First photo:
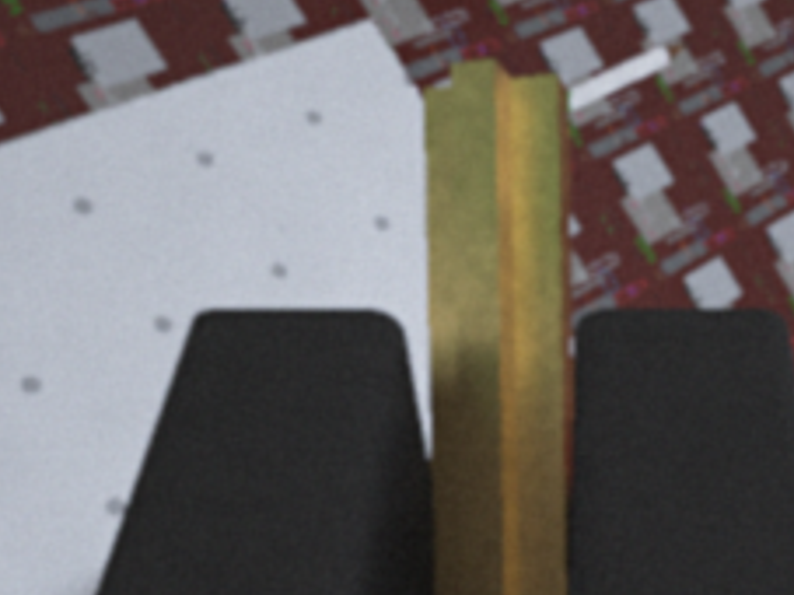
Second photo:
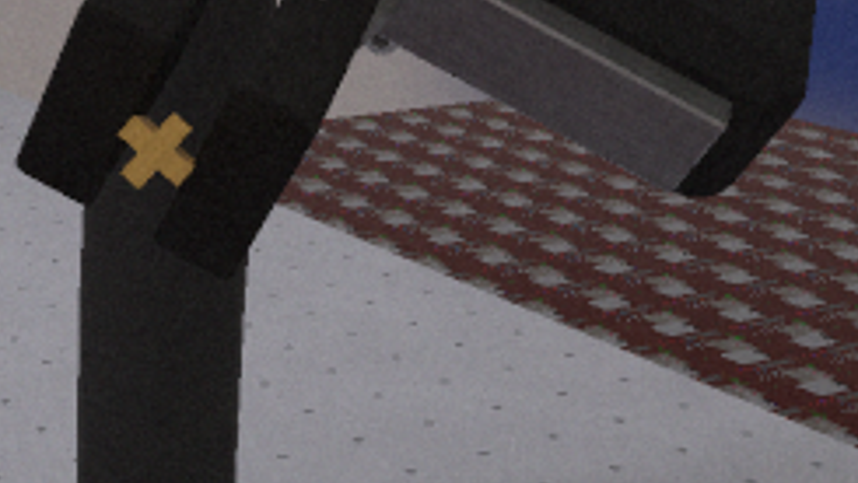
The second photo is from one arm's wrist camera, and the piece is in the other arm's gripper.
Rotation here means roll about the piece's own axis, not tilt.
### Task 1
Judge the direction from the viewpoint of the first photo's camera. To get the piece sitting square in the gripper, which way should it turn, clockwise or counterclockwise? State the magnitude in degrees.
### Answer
Clockwise, 13°
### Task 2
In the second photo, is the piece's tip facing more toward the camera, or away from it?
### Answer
Toward
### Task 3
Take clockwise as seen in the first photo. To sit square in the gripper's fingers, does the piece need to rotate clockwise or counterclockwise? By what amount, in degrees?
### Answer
Clockwise, 13°
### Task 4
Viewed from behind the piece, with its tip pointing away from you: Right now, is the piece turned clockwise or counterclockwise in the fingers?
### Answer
Counterclockwise
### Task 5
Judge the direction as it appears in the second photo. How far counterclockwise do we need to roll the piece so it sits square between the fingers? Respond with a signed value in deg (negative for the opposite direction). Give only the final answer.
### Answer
13
